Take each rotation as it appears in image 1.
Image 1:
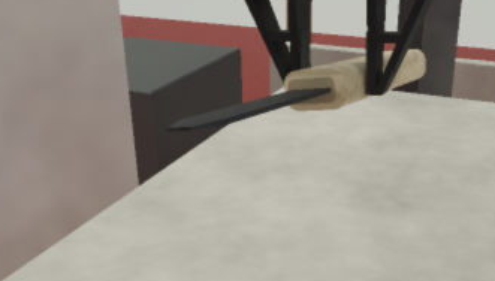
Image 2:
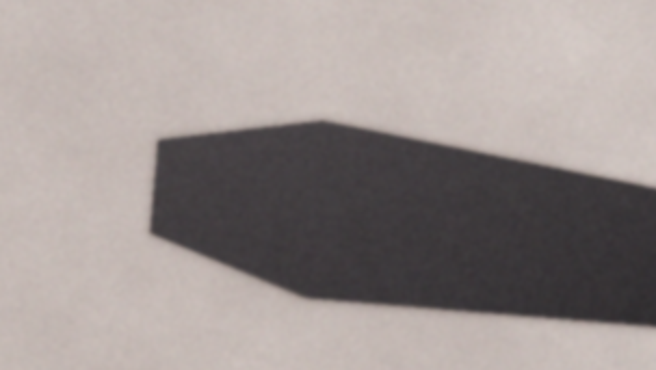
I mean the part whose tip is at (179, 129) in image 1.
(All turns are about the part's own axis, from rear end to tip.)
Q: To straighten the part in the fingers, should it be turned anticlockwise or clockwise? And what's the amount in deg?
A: 6° clockwise
